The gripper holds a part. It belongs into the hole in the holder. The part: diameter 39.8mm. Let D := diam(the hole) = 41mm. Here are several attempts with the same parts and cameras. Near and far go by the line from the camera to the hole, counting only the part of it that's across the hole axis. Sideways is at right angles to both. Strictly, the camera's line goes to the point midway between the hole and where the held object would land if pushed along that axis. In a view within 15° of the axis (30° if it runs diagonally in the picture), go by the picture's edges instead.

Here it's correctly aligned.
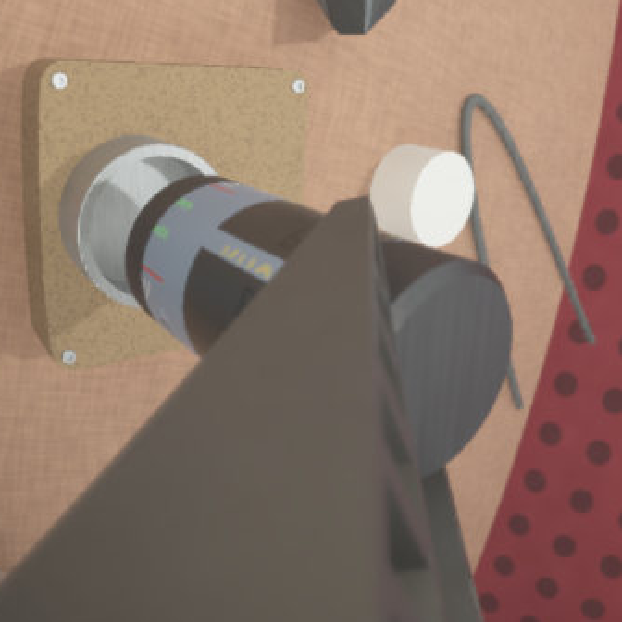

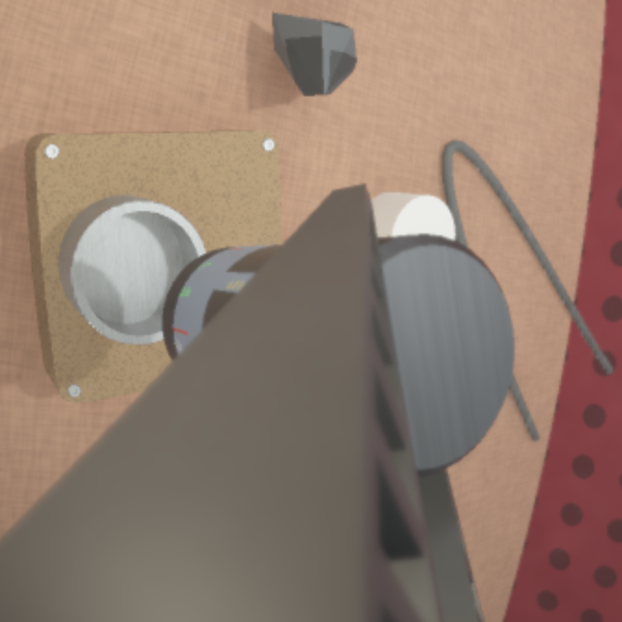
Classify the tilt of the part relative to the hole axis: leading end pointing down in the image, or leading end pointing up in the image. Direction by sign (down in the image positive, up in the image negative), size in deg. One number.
6
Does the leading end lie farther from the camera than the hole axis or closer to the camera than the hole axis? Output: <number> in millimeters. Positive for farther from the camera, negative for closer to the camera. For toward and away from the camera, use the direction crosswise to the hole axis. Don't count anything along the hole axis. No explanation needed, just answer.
7.7
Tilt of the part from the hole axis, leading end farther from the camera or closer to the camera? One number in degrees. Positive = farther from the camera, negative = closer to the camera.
10
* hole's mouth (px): (142, 274)
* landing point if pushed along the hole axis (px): (162, 283)

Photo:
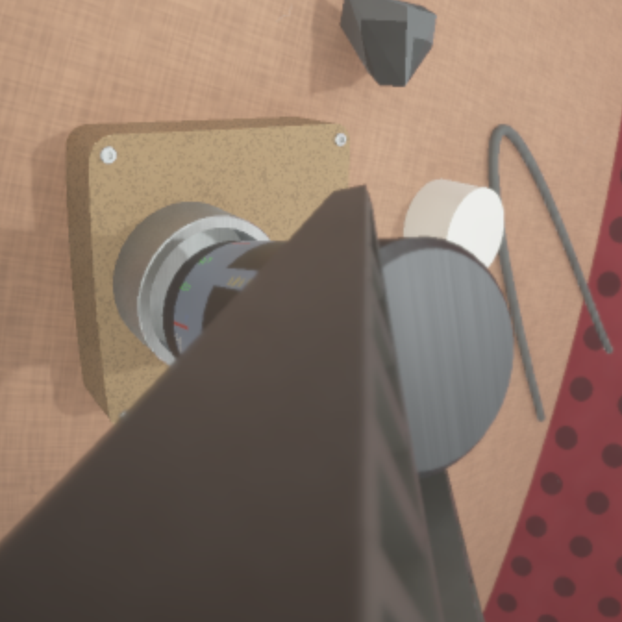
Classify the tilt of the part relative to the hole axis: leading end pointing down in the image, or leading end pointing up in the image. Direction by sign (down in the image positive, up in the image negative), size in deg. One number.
7
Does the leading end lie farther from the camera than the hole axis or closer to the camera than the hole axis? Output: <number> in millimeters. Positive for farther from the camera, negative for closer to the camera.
-2.4
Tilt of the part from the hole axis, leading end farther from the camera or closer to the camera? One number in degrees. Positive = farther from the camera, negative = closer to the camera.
17
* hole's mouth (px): (215, 297)
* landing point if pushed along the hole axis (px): (207, 298)

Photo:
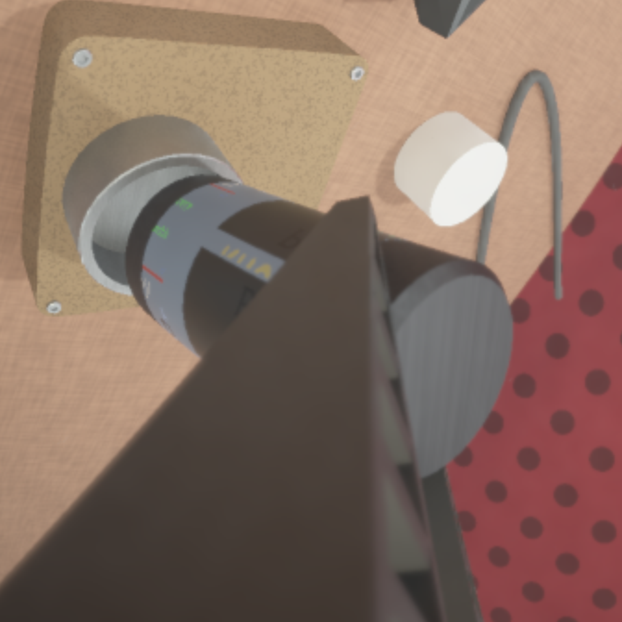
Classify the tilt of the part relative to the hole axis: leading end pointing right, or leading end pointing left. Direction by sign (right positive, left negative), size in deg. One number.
-15
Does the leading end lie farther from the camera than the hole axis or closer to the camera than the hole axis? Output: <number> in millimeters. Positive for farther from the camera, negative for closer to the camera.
0.7
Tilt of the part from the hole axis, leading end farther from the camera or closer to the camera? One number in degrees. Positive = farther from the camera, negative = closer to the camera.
20
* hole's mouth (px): (167, 231)
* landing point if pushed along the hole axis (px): (180, 226)
